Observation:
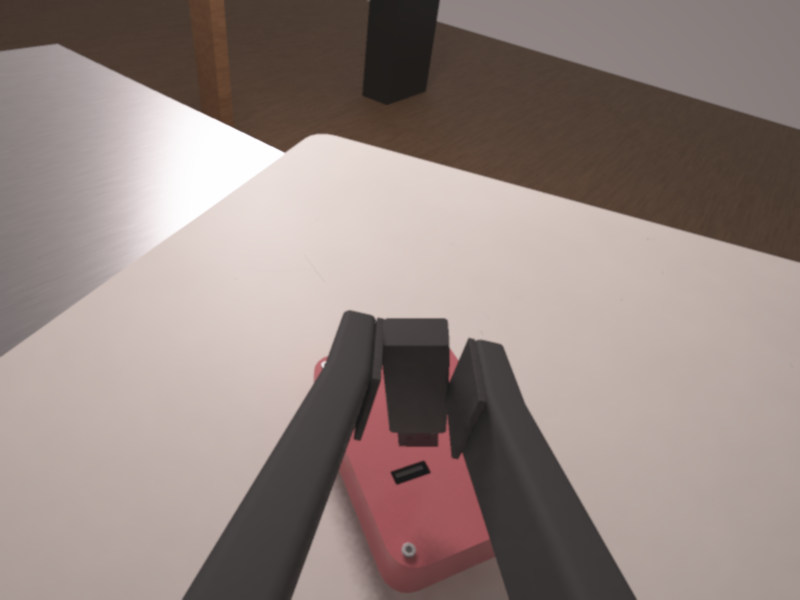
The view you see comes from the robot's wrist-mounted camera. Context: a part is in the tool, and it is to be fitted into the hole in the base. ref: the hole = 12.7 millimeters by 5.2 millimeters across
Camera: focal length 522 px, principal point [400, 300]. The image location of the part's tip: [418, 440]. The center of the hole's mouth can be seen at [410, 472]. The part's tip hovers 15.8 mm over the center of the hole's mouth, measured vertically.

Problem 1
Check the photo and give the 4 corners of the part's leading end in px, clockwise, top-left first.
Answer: [398, 433], [438, 433], [438, 447], [398, 447]

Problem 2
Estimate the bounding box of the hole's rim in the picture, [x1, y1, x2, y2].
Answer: [389, 459, 431, 485]

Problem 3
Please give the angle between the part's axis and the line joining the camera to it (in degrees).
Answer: 28 degrees

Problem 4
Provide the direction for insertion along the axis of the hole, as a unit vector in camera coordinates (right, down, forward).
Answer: [-0.12, 0.76, 0.64]

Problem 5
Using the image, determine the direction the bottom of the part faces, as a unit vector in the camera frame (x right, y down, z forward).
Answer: [0.04, 0.68, 0.73]

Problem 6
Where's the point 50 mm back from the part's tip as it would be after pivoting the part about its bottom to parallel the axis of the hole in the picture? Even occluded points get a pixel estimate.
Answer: [448, 319]

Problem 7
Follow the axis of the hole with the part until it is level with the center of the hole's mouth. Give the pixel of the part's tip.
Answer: [411, 469]

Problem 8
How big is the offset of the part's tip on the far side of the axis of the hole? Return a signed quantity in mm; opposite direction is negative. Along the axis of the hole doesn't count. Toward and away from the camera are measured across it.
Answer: 1.1

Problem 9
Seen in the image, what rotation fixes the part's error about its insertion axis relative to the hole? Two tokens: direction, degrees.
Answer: anticlockwise 26

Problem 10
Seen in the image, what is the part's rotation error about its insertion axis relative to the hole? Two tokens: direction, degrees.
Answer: clockwise 26

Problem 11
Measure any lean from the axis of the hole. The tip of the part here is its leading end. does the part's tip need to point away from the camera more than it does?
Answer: no

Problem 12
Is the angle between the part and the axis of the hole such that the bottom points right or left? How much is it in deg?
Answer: Right, 7 degrees
